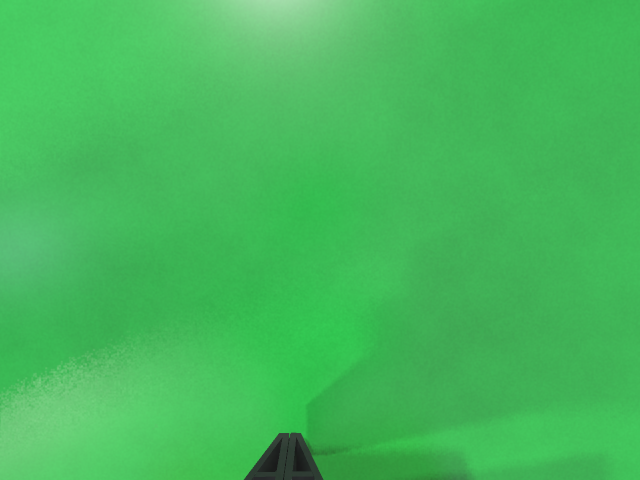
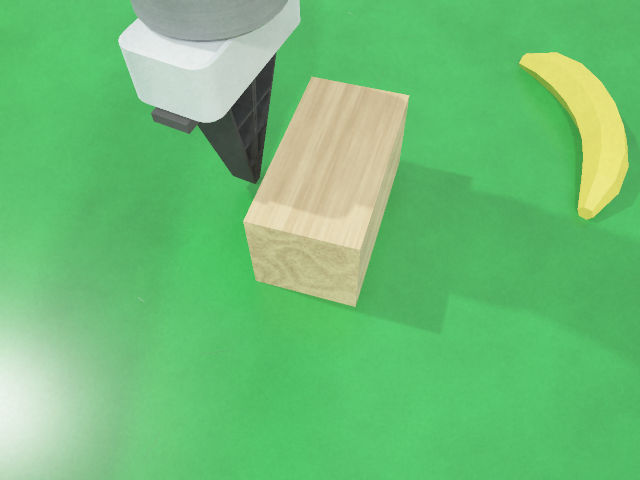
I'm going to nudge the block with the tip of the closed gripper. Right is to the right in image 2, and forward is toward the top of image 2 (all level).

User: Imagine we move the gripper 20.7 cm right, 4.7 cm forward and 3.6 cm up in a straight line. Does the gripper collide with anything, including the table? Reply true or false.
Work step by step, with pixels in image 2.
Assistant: Path of the gripper's tip: [246, 176] to [594, 73]
Height above the table: 1.0 cm to 4.6 cm
After 1.8 cm, a finger hits the block at [290, 97].
Answer: true
